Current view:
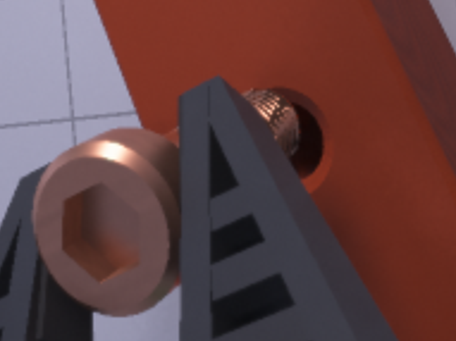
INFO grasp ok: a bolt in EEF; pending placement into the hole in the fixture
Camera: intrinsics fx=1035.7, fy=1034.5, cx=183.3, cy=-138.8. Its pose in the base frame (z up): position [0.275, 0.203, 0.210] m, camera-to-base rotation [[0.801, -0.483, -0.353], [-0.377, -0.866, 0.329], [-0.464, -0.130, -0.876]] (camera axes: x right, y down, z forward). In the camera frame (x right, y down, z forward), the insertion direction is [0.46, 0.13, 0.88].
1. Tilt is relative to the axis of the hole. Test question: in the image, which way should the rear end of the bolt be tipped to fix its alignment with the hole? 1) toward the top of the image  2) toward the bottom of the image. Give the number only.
1
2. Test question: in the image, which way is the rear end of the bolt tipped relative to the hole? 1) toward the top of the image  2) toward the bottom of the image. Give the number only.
2
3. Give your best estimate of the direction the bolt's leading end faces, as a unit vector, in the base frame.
[0.01, 0.13, -0.99]
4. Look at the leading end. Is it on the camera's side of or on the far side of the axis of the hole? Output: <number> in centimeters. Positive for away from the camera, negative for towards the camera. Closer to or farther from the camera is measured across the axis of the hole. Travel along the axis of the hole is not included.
-0.23
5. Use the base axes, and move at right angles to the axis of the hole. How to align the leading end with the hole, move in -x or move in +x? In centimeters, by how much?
0.26 cm -x
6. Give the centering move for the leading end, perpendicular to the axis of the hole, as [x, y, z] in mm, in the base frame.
[-2.6, -2.1, 0.0]
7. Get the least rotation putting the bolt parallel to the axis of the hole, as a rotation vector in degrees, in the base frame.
[-8, 1, 0]
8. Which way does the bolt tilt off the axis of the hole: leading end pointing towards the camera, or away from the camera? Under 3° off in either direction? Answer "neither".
neither
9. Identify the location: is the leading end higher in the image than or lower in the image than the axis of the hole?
Higher
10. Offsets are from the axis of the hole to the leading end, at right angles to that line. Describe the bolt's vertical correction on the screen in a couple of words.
Move it down
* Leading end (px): (264, 126)
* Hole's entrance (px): (281, 143)
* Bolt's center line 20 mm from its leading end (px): (199, 168)
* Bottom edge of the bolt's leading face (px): (276, 164)
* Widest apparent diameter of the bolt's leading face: 79 px
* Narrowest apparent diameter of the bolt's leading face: 69 px
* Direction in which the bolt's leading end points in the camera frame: [0.42, 0.01, 0.91]
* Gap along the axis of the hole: 0.90 cm
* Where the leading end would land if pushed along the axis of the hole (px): (291, 120)
